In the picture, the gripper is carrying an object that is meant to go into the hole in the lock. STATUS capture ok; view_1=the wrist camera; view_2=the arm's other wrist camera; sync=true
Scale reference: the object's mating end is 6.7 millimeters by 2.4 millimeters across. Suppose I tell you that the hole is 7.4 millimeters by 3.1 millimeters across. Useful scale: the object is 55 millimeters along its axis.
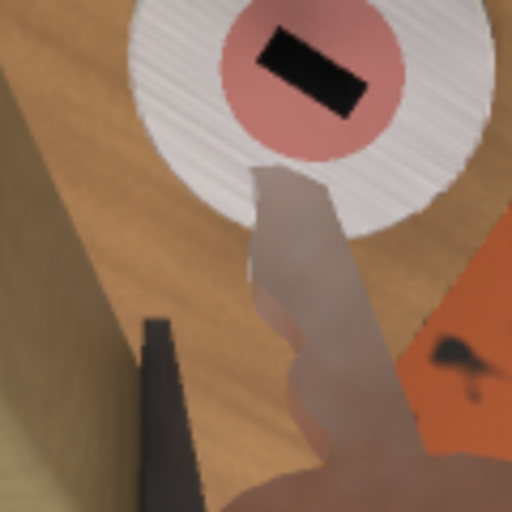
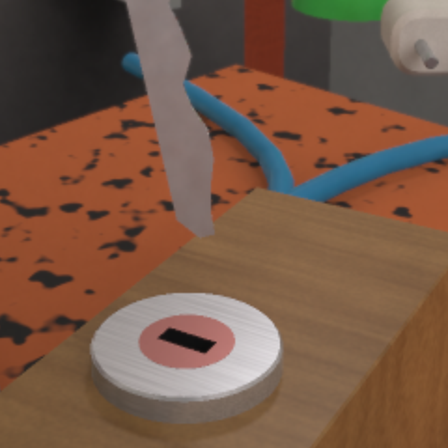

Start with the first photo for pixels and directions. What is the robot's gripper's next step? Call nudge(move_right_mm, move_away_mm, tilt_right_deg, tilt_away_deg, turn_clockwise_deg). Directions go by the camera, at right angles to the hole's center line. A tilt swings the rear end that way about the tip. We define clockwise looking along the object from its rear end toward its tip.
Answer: nudge(2.7, -2.1, -12, -6, 34)
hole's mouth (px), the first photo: [312, 73]
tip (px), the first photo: [266, 182]
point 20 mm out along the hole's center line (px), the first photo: [308, 189]
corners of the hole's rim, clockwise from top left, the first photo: [278, 24], [370, 84], [346, 120], [254, 62]
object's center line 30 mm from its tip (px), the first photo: [360, 451]
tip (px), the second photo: [206, 232]
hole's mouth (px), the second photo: [186, 340]
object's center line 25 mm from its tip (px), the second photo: [164, 47]
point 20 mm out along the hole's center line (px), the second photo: [184, 201]
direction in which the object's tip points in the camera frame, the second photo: [0.21, 0.96, 0.17]
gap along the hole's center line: 14.6 mm
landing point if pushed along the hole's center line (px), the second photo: [207, 332]
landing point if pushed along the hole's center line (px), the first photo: [272, 98]
